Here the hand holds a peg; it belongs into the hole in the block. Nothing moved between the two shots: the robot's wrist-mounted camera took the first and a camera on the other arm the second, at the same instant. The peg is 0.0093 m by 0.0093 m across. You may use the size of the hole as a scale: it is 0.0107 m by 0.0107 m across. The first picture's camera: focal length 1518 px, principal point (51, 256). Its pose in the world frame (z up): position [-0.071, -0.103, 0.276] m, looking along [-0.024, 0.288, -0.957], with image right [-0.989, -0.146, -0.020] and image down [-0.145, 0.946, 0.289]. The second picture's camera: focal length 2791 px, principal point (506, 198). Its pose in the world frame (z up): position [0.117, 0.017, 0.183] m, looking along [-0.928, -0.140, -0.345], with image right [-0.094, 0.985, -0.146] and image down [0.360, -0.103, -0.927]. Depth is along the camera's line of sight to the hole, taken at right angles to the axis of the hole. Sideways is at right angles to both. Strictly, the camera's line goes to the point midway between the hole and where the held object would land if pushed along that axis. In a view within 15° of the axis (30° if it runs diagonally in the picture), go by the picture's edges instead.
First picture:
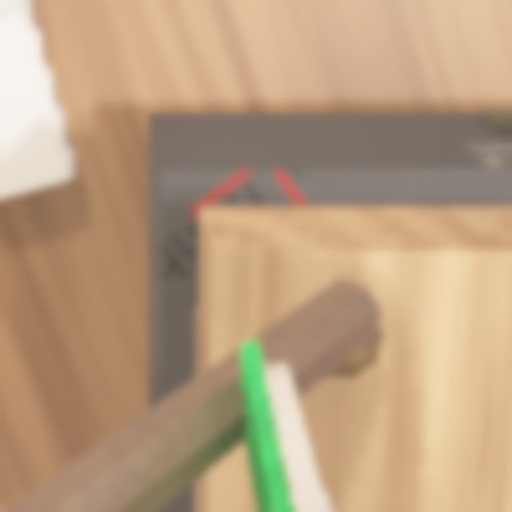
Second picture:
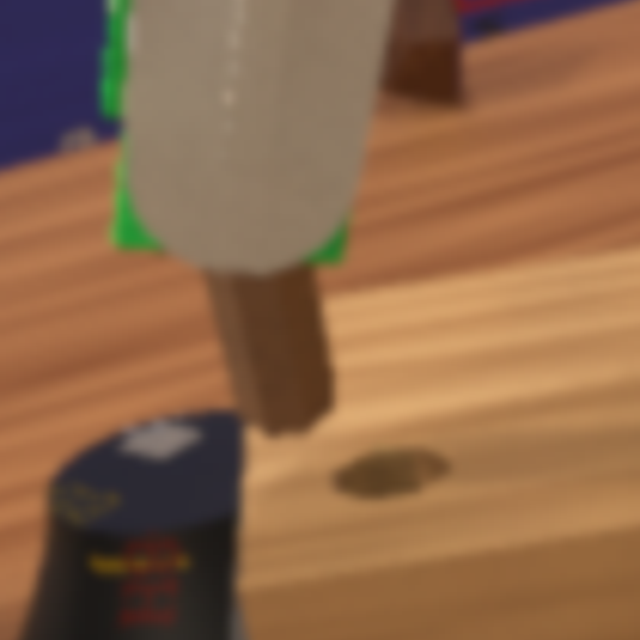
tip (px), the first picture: (348, 313)
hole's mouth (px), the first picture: (343, 344)
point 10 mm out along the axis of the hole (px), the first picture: (355, 369)
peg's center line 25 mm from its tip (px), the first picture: (264, 375)
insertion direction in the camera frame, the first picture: [0.02, -0.29, 0.96]
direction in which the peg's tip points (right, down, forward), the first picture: [0.57, -0.28, 0.77]
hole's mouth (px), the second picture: (391, 471)
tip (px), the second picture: (286, 394)
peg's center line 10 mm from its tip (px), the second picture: (273, 335)
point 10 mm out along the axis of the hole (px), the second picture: (374, 376)
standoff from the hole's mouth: 10 mm
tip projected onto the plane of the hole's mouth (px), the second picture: (305, 491)
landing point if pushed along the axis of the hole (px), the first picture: (336, 290)
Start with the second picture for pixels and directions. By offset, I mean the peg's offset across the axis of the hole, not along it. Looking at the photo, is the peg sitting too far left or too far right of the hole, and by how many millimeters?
Too far left, 8 mm
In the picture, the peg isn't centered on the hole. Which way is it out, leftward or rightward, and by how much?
Leftward, 8 mm
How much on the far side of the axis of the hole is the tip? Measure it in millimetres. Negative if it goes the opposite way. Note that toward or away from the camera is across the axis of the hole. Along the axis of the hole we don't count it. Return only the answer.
-1
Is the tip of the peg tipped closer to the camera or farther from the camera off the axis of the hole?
farther
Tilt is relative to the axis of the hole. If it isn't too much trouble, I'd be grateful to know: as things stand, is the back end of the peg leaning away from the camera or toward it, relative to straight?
Toward
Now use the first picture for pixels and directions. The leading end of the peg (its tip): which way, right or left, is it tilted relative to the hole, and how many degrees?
Right, 31°
